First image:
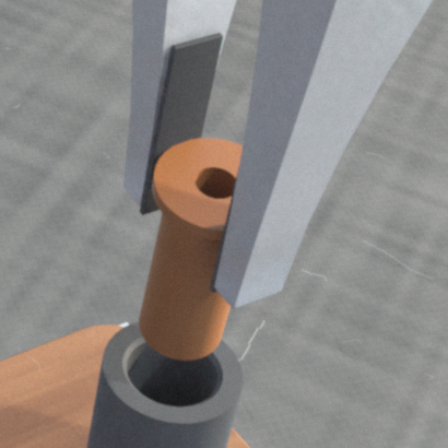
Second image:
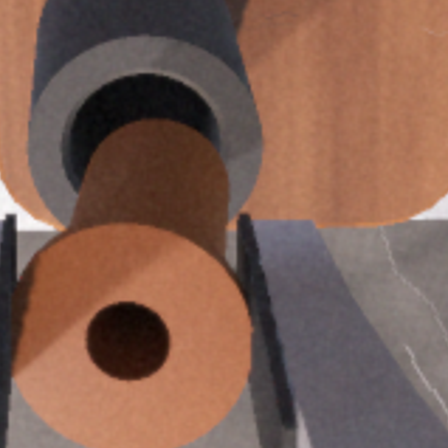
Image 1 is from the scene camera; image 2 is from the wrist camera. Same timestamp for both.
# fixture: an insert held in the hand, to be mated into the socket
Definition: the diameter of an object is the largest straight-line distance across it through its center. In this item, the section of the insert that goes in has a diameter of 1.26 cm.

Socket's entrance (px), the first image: [172, 368]
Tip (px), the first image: [180, 326]
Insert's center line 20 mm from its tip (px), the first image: [201, 240]
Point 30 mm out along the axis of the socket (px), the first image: [204, 224]
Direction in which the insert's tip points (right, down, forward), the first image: [-0.04, 0.70, 0.72]
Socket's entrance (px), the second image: [145, 148]
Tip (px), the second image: [157, 188]
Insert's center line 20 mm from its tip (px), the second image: [140, 274]
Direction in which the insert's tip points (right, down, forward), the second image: [0.10, -0.22, 0.97]
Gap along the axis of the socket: 9 mm
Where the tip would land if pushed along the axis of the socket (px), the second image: [153, 151]
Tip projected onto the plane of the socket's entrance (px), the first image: [171, 364]

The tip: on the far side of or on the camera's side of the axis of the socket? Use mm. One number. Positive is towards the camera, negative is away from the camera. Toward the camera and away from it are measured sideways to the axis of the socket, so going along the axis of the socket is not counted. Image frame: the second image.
0

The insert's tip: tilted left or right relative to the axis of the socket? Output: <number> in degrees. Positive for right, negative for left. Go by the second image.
6

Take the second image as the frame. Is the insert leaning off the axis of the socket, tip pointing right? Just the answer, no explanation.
Yes

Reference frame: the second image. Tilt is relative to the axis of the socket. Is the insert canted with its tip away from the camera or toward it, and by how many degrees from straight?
Tip away from the camera, 5°

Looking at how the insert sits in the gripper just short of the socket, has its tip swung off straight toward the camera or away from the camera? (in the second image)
Its tip has swung 5° away from the camera.

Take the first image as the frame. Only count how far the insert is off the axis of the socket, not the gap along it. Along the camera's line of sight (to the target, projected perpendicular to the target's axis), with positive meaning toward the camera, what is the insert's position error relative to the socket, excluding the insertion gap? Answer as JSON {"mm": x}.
{"mm": -1}

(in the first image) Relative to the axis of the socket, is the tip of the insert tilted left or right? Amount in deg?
1° left
